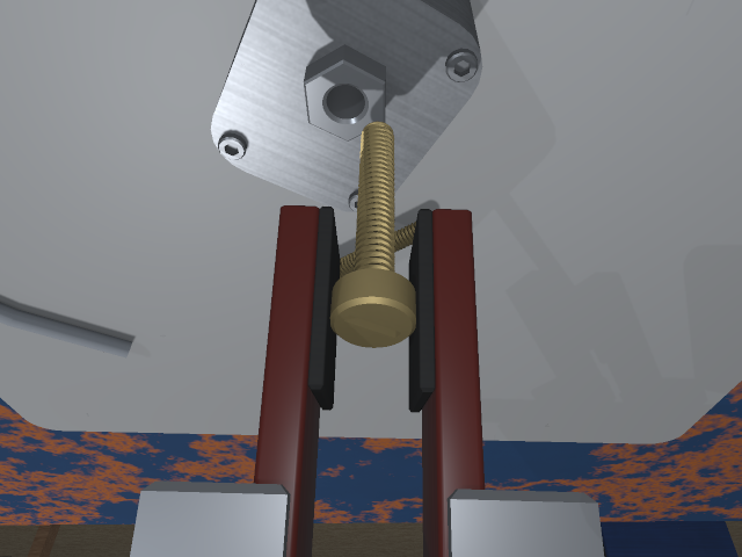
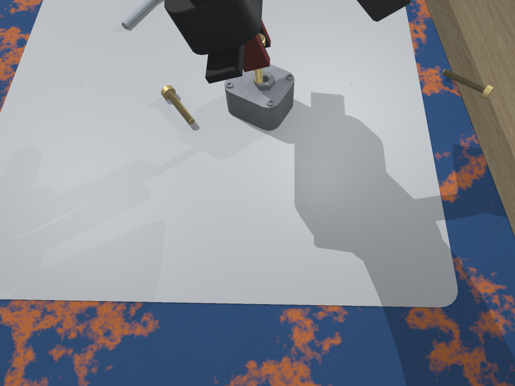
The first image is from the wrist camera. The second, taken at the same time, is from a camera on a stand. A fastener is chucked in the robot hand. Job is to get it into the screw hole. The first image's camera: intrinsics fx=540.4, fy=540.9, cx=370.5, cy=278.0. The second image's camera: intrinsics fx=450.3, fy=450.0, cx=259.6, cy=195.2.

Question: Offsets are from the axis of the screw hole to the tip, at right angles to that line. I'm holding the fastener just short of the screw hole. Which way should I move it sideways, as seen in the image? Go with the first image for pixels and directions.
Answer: Left.

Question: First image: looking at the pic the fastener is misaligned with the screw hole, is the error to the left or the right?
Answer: to the right

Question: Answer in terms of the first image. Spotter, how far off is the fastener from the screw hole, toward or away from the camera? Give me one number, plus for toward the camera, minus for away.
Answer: -3.6 mm

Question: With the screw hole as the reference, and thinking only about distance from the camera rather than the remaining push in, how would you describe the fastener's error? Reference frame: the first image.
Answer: Further from the camera than the target
